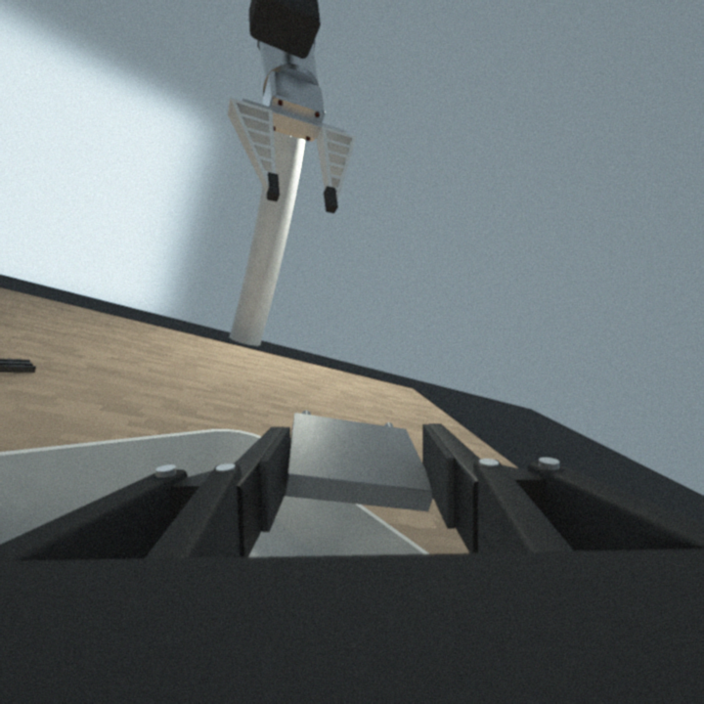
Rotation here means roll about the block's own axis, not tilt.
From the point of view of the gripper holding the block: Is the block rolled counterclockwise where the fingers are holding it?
No
